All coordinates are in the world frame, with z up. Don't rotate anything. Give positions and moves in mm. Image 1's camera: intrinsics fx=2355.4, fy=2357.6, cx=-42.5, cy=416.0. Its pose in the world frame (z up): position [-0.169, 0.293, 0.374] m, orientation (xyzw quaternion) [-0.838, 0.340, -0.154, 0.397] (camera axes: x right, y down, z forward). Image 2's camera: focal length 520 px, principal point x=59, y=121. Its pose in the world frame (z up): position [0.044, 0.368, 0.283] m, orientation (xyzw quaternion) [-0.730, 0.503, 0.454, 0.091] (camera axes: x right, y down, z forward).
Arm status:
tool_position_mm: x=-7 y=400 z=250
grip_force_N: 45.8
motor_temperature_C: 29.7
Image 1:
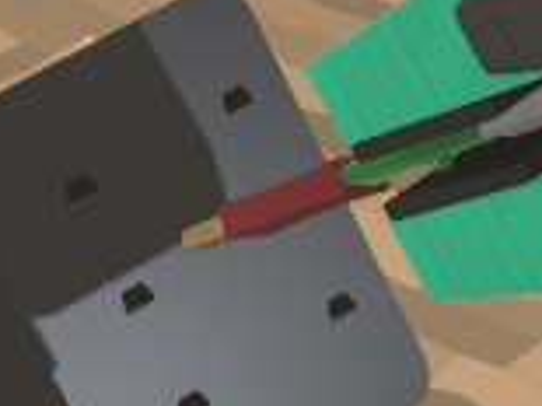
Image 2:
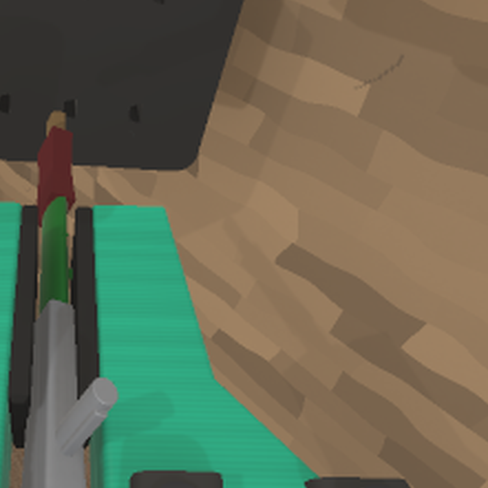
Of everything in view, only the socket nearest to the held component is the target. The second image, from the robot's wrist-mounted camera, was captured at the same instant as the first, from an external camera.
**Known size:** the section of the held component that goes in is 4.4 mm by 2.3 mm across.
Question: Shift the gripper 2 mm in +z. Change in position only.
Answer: x=0 y=0 z=2
